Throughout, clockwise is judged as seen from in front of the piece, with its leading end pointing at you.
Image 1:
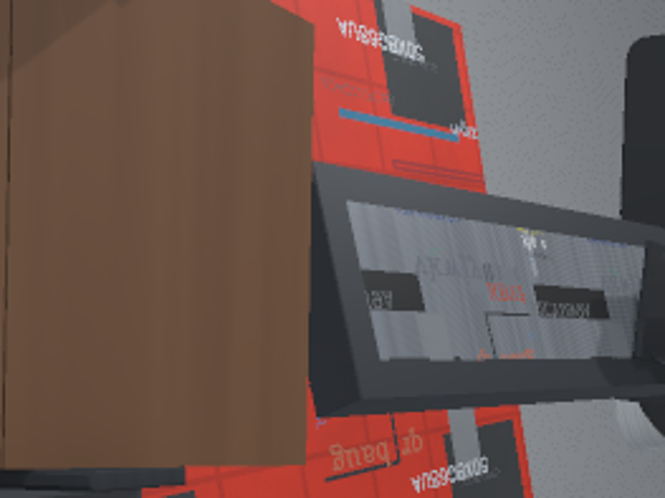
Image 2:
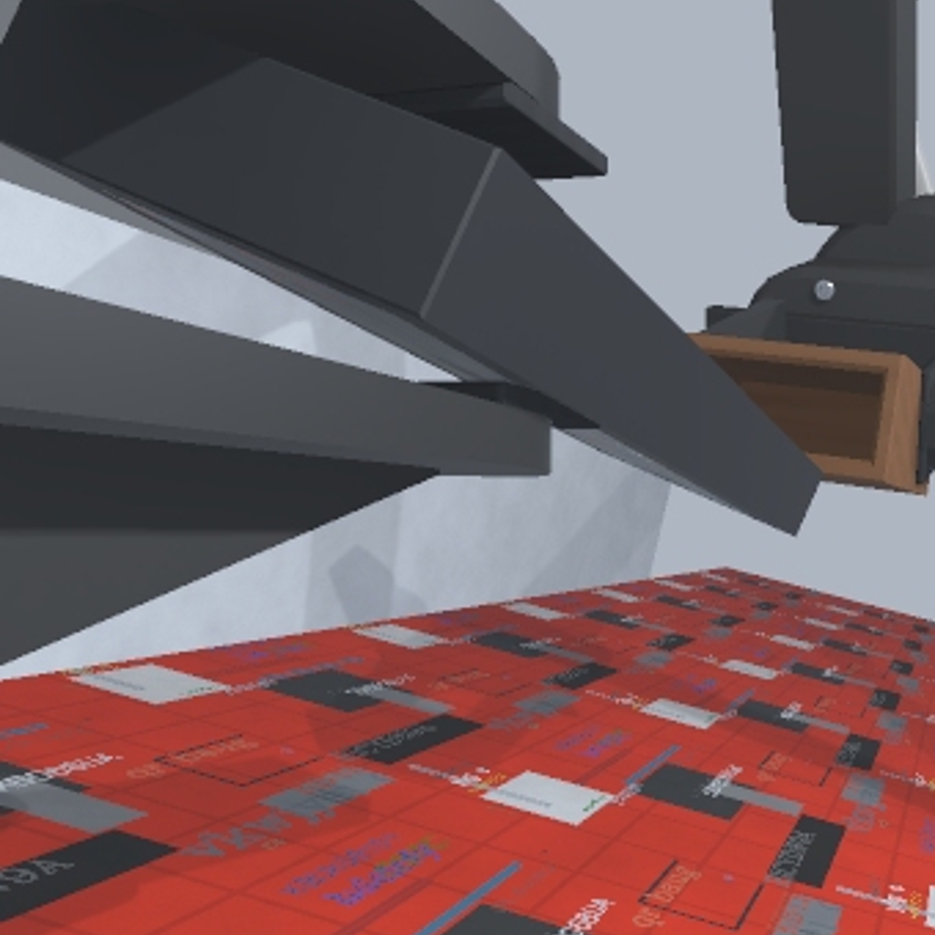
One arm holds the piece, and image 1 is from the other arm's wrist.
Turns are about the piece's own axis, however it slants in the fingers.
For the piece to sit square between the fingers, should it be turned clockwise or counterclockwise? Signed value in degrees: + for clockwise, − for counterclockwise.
+21
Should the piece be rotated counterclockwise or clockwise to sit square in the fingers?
clockwise
